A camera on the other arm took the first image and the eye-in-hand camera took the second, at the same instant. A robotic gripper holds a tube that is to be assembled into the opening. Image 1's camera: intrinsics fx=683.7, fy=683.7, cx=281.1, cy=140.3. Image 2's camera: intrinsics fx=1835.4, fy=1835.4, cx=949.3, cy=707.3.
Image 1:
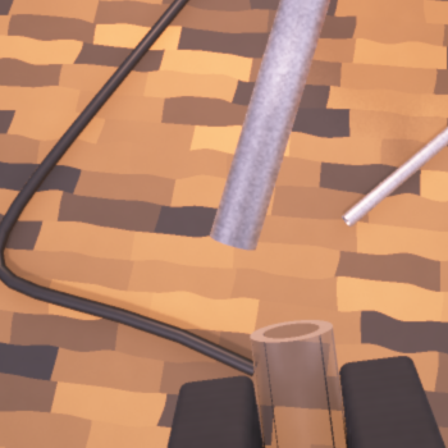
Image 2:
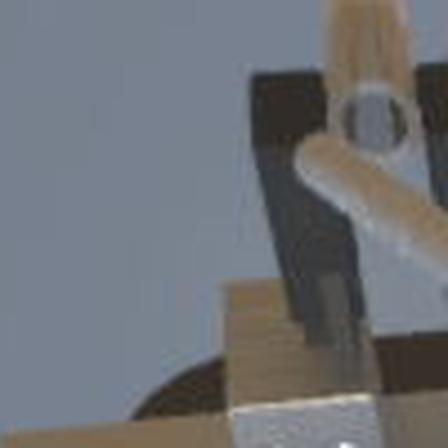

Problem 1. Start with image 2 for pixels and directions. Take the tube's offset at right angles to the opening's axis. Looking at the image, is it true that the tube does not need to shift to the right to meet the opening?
No
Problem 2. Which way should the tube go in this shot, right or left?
It should go right.
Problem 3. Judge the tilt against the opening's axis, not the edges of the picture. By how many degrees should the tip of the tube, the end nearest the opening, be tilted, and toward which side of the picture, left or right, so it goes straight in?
24° to the right
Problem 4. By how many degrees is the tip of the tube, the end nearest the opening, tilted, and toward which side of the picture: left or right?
24° to the left
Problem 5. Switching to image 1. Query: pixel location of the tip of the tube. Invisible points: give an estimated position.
(232, 242)
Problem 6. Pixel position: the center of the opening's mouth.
(291, 330)
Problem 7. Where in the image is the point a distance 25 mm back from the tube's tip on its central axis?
(292, 41)
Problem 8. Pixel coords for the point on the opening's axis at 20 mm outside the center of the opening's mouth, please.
(270, 162)
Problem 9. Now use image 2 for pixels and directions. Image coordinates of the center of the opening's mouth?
(374, 124)
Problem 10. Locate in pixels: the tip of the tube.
(321, 160)
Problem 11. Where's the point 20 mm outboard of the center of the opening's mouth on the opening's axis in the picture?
(380, 188)
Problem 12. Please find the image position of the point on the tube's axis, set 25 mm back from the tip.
(436, 241)
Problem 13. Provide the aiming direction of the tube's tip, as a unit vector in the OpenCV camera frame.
[-0.64, -0.48, 0.60]
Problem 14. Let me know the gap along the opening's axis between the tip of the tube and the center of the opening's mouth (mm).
11.1 mm
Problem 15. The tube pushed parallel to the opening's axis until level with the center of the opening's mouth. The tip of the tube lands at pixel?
(320, 126)
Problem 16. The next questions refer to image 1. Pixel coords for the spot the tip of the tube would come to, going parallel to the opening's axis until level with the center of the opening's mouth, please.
(244, 336)
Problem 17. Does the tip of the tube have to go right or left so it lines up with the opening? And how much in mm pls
Right, 5.6 mm
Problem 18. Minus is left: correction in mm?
5.6 mm
